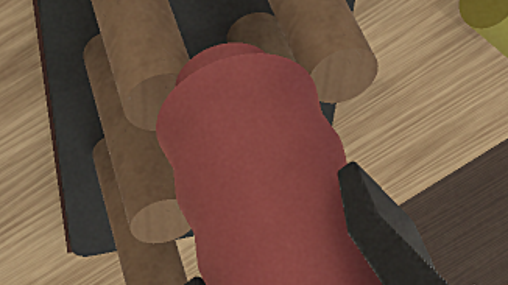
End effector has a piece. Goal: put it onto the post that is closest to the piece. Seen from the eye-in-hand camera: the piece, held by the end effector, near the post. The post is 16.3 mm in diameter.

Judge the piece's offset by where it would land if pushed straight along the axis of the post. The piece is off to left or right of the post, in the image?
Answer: Right
